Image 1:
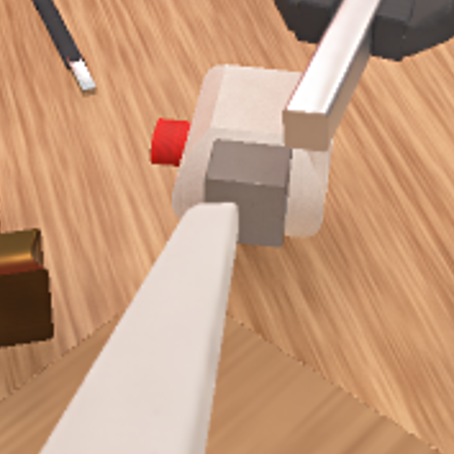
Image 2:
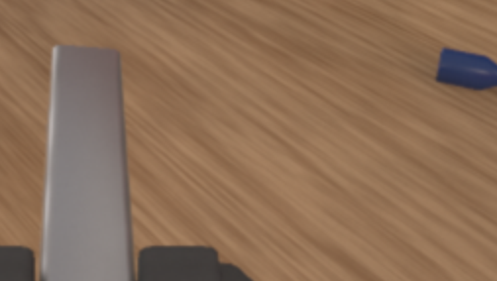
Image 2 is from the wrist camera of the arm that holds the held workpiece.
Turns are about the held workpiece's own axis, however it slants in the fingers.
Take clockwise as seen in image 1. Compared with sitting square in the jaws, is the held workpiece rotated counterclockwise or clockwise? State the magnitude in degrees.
Counterclockwise, 6°
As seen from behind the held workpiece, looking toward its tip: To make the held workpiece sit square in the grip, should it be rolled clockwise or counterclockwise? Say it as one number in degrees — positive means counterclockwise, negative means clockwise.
6
